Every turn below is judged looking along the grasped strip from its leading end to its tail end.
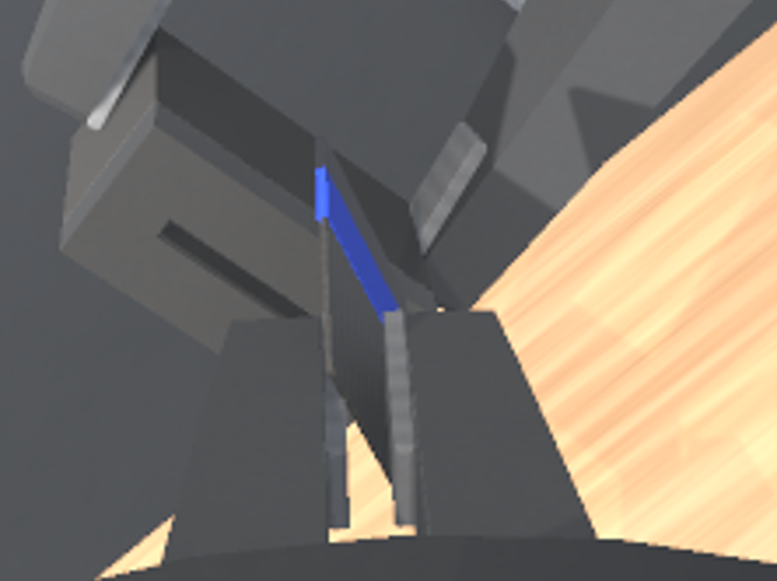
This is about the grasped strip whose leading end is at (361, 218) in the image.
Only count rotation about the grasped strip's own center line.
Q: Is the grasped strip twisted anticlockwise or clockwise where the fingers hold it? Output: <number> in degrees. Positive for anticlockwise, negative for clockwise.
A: -21
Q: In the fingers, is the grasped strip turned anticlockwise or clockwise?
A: Clockwise
